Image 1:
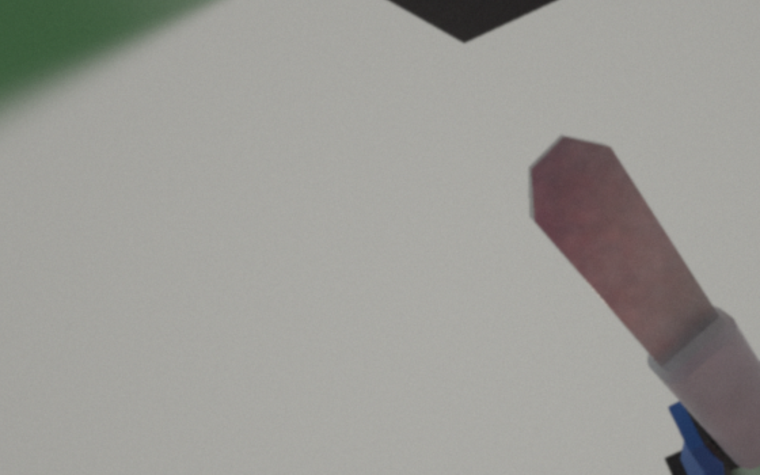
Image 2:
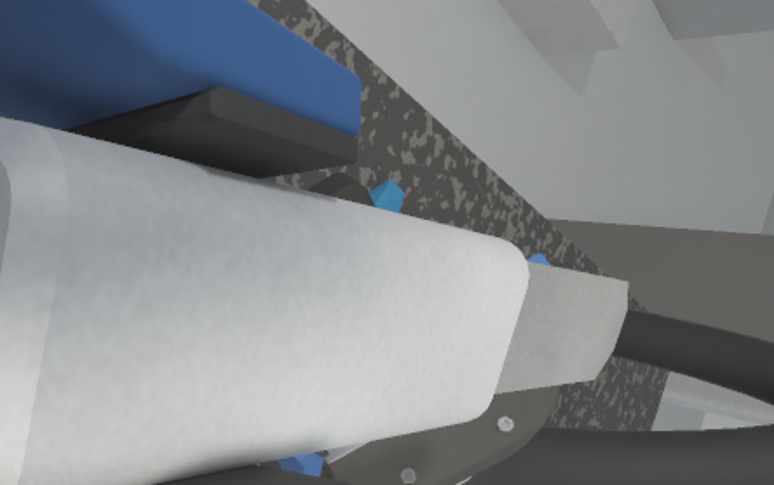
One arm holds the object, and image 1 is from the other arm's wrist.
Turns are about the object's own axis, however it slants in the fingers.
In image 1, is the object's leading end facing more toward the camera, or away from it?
Toward
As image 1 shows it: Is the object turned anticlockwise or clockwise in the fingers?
Anticlockwise
